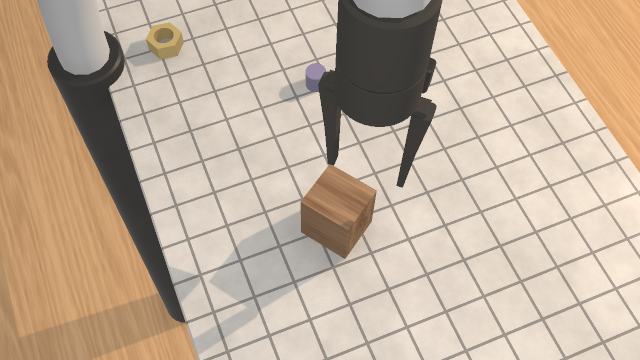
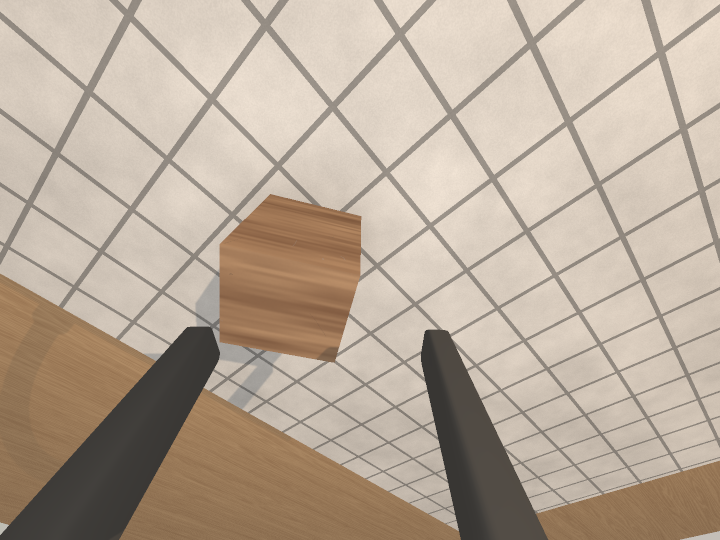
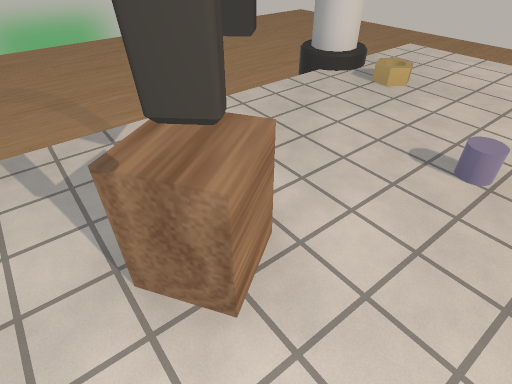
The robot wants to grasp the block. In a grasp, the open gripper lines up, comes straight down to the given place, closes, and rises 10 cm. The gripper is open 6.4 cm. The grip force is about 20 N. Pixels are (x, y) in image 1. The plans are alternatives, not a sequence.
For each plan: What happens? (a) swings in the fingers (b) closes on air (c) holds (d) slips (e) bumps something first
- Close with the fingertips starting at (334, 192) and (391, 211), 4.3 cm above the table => e
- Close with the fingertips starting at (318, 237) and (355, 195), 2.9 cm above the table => c
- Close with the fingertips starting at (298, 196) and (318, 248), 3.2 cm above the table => d
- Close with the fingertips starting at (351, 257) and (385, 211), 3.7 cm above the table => b
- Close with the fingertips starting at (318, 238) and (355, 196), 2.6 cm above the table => c
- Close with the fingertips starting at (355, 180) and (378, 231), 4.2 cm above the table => d
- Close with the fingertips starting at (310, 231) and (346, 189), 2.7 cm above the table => c
